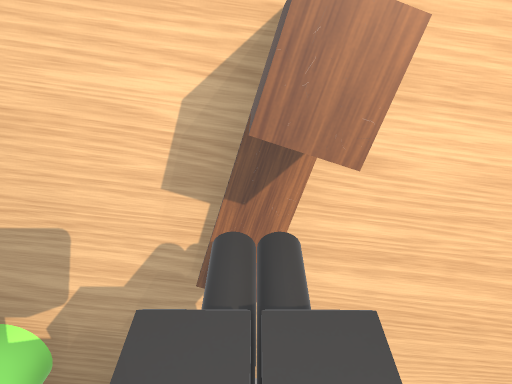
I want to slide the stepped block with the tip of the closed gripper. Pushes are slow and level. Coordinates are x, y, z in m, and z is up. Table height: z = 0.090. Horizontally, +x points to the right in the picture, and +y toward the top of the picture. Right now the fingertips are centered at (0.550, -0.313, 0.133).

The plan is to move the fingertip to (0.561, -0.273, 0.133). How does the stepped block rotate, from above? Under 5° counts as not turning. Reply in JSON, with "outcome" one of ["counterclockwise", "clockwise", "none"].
{"outcome": "none"}

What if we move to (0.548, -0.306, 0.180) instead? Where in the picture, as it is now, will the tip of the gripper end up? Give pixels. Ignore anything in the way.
(242, 370)

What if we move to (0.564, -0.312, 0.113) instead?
(292, 227)
